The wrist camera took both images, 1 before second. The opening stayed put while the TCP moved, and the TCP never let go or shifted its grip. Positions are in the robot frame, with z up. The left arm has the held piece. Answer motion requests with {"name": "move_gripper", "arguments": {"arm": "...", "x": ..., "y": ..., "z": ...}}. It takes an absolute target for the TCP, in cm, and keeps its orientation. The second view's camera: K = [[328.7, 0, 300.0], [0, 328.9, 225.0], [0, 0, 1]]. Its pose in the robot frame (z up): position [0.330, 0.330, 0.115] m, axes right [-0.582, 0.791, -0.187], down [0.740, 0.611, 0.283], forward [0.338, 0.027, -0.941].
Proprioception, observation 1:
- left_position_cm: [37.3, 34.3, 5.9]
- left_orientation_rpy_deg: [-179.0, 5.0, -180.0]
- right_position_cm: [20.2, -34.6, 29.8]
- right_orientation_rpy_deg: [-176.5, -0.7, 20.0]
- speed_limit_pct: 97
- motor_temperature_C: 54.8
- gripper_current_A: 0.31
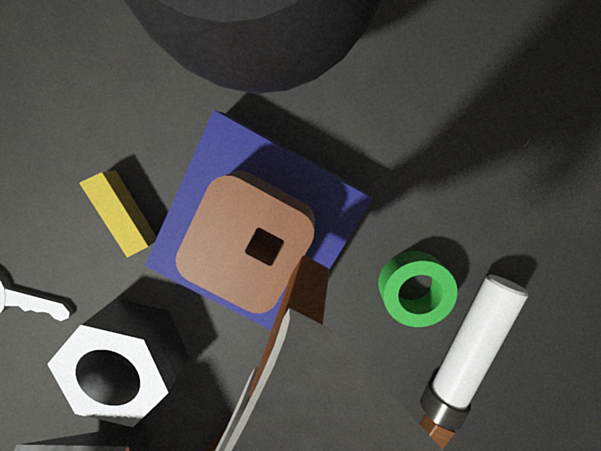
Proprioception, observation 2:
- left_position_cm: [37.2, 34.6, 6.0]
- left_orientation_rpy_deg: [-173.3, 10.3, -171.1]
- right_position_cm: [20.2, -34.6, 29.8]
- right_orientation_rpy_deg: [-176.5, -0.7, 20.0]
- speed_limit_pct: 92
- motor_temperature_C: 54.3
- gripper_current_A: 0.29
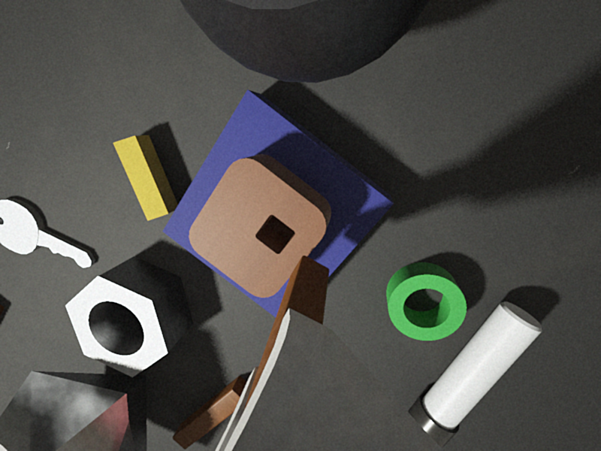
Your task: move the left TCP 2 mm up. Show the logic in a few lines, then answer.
Now at [37.2, 34.6, 6.0]
Move by [0.0, 0.0, 0.2]
x: 37.2 + 0.0 = 37.2
y: 34.6 + 0.0 = 34.6
z: 6.0 + 0.2 = 6.2
Answer: {"name": "move_gripper", "arguments": {"arm": "left", "x": 37.2, "y": 34.6, "z": 6.2}}
